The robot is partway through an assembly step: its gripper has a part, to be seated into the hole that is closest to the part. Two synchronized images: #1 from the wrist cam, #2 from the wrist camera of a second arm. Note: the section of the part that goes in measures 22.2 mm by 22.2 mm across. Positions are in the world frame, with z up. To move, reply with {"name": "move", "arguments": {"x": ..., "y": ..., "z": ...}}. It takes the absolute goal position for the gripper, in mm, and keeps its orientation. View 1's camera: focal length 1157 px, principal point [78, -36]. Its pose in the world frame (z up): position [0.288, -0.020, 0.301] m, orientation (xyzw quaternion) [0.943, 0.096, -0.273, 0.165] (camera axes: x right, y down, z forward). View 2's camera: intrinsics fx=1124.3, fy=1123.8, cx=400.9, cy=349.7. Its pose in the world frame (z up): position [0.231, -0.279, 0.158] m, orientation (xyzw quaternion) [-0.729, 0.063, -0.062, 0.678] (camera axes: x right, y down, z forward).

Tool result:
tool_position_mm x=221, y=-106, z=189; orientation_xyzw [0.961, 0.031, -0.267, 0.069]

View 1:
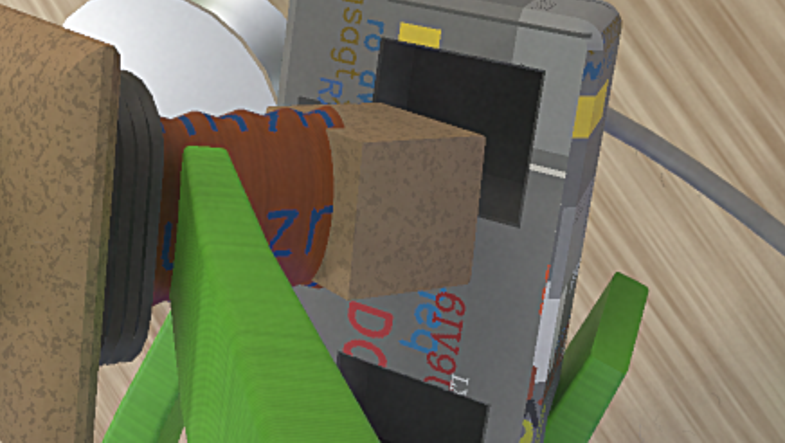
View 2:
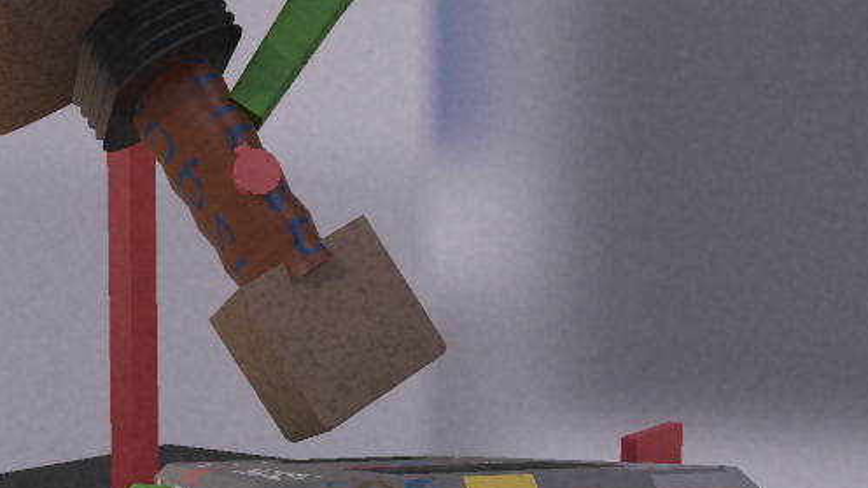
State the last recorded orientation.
[0.961, 0.031, -0.267, 0.069]

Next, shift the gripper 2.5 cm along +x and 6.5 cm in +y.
{"name": "move", "arguments": {"x": 246, "y": -41, "z": 189}}
